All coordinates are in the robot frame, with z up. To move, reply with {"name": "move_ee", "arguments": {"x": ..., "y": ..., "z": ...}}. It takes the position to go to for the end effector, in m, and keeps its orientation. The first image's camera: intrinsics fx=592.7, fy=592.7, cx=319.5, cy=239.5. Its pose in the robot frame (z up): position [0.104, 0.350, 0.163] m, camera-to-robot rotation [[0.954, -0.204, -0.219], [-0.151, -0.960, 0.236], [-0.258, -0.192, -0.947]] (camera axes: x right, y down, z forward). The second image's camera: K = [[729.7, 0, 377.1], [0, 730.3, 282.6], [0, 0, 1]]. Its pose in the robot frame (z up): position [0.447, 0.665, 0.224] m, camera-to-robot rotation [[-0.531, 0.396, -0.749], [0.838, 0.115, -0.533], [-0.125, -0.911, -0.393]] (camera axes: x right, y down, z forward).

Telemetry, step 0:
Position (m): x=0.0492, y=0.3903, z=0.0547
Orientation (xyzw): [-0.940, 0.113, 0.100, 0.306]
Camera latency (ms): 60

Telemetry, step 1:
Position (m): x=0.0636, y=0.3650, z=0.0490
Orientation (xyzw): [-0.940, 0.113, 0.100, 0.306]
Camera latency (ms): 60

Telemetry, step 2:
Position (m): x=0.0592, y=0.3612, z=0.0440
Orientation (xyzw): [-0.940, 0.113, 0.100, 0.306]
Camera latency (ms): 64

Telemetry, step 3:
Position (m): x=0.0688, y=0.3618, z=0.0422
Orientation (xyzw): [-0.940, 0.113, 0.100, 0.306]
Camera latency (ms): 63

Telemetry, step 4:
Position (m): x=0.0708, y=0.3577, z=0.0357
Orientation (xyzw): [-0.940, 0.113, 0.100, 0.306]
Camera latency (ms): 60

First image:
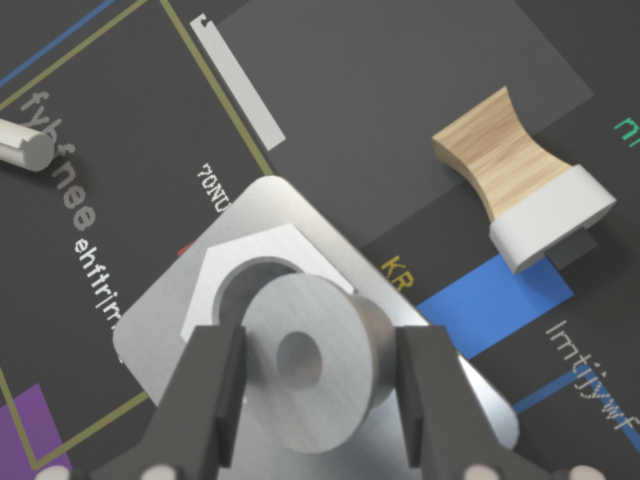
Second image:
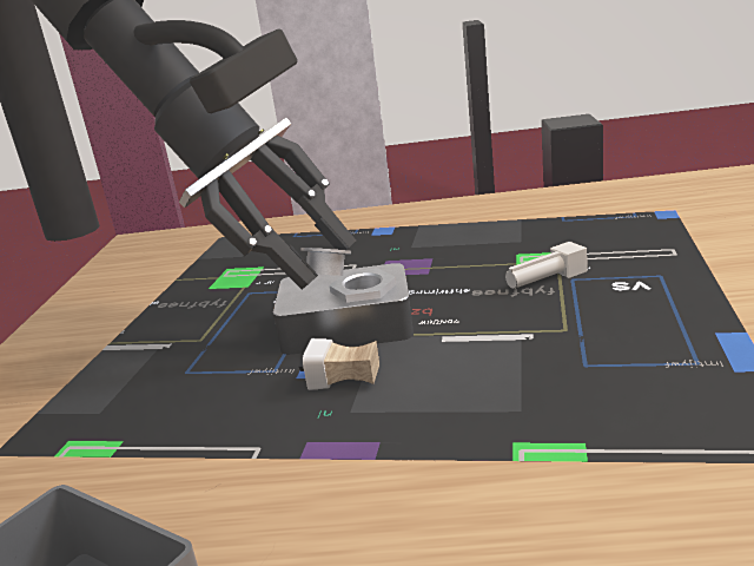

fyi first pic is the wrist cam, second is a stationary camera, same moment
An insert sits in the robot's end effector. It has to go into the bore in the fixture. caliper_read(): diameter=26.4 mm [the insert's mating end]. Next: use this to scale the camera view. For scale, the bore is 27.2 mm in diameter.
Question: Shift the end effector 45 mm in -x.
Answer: {"name": "move_ee", "arguments": {"x": 0.0258, "y": 0.3577, "z": 0.0357}}

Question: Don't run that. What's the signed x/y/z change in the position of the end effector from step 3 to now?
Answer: x=0.0020, y=-0.0041, z=-0.0065
